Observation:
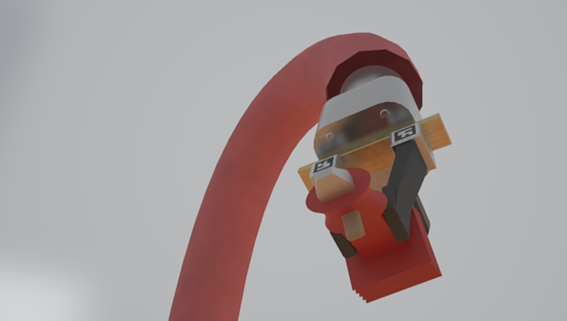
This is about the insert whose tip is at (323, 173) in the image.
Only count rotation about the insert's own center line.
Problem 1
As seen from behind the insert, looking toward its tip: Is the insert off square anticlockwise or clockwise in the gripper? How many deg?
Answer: 5° clockwise
